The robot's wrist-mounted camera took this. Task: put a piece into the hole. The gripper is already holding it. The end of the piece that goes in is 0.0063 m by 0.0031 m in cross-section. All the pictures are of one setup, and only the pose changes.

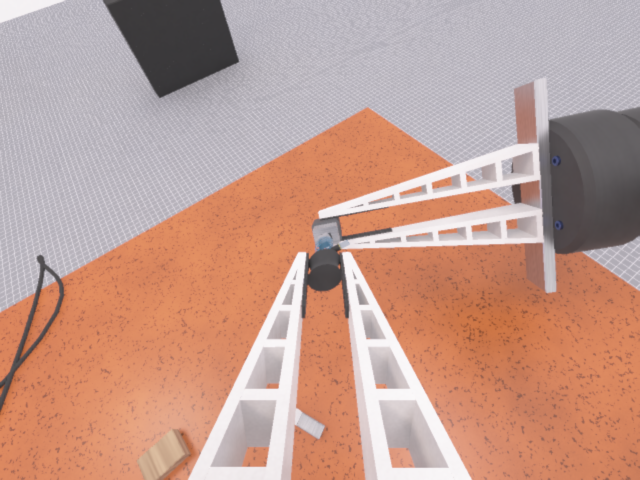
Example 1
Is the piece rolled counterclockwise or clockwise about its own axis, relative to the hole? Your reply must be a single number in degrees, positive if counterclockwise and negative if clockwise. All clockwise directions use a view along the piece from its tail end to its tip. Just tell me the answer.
17
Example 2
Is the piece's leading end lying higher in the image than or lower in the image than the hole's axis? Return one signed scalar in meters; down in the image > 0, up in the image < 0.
-0.0008
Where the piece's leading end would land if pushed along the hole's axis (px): (324, 235)
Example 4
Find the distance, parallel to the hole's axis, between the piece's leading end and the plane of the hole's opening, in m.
Can't tell exactly when looking along the axis: about 0.0000 to 0.0080 m. A look from the side would settle it.

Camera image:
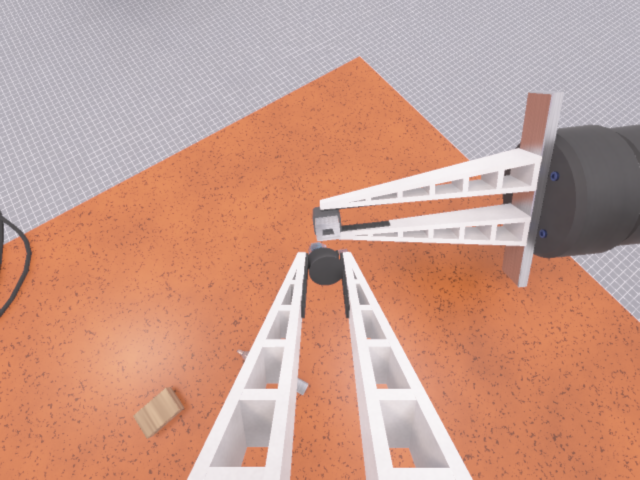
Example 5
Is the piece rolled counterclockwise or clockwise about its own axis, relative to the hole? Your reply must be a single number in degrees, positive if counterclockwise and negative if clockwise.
0
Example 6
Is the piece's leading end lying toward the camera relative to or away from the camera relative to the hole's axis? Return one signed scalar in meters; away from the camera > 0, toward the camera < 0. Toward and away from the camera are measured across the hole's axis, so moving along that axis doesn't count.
0.0052
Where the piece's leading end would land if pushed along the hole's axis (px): (315, 240)
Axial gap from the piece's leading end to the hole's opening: 0.0055 m

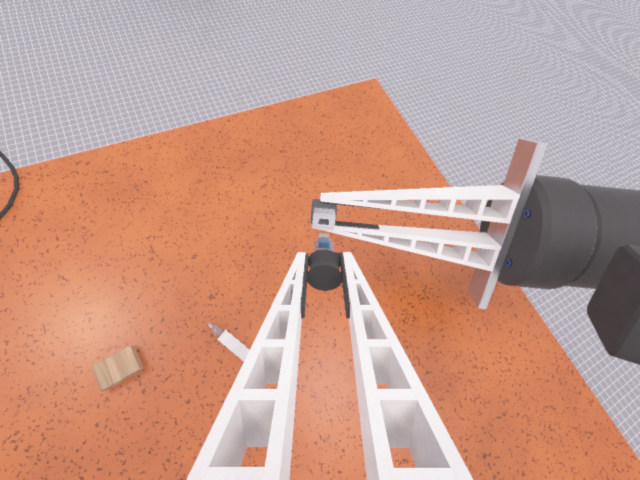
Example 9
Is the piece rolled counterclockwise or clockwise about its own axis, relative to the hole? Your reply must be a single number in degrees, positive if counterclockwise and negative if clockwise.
0
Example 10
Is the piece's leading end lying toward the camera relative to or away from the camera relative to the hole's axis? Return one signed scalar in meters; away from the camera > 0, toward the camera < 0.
0.0001
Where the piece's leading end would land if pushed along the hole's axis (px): (323, 221)
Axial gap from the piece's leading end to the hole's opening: 0.0217 m

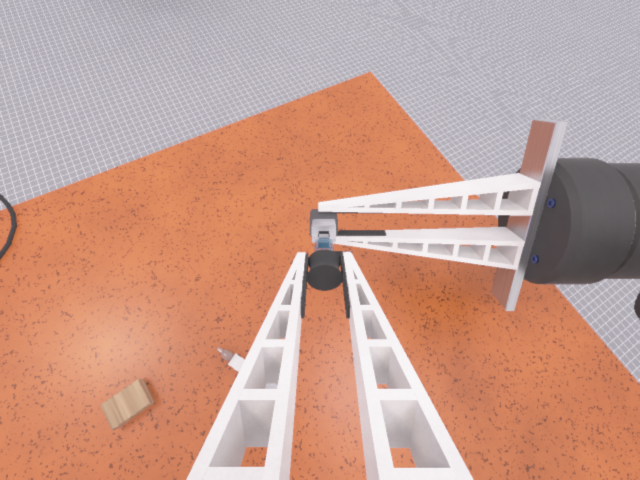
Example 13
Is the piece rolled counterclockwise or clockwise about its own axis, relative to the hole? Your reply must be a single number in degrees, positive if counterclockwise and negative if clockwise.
0
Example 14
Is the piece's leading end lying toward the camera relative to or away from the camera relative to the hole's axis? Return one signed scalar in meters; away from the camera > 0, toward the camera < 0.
0.0000
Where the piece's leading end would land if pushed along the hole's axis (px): (323, 234)
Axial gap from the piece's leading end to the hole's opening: 0.0031 m

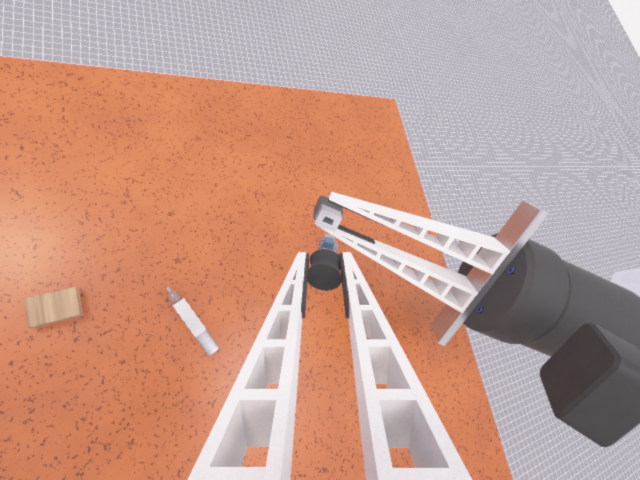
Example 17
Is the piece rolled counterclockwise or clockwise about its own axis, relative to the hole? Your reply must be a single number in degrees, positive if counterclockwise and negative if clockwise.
12
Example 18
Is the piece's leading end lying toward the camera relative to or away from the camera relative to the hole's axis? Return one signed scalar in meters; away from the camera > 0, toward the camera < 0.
0.0020
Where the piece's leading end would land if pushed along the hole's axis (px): (328, 223)
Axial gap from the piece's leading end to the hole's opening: 0.0193 m

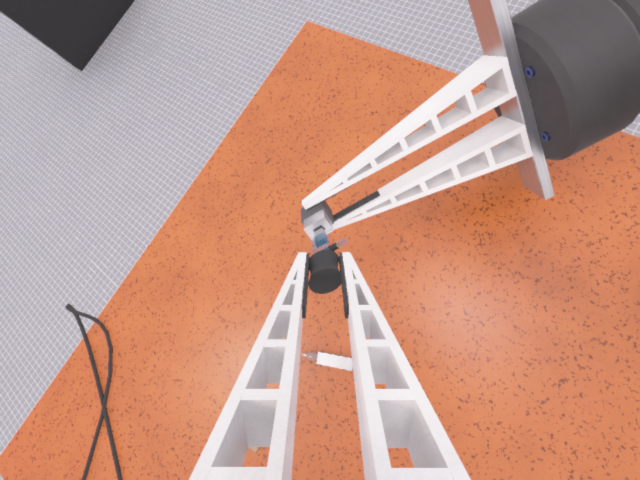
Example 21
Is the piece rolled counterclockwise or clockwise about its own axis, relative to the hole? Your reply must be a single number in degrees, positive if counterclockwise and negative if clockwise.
0
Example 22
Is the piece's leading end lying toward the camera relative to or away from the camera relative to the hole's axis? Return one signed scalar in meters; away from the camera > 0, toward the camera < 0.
0.0000
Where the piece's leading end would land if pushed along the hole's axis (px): (319, 229)
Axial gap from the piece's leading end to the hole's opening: 0.0023 m

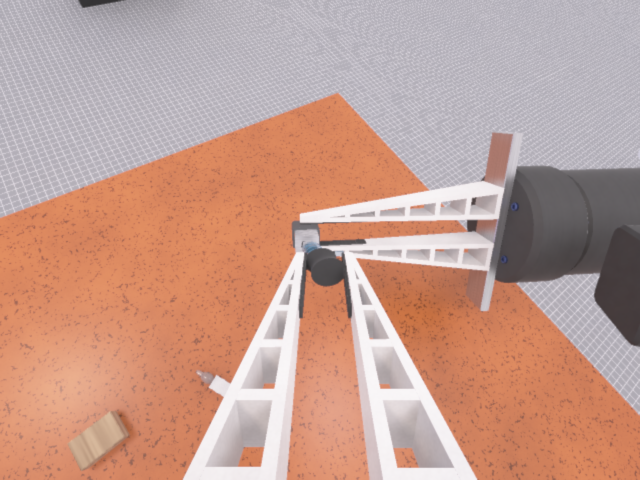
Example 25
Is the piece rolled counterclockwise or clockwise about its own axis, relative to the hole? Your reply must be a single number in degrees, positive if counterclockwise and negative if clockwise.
0
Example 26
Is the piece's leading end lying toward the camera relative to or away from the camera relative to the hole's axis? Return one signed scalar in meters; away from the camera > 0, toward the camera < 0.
-0.0021
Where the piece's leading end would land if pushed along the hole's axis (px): (307, 240)
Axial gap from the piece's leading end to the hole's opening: 0.0046 m

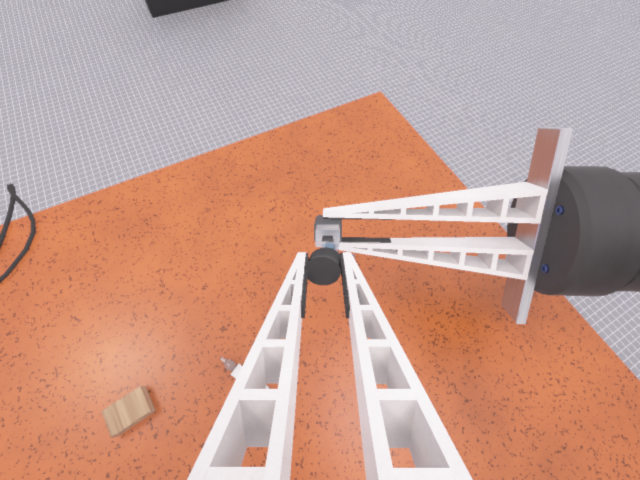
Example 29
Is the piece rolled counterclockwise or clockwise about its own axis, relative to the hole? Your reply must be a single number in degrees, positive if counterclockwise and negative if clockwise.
0
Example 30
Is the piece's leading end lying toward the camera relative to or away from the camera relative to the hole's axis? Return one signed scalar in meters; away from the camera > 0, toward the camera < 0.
0.0025
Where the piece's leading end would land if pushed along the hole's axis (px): (331, 242)
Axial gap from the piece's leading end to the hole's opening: 0.0030 m
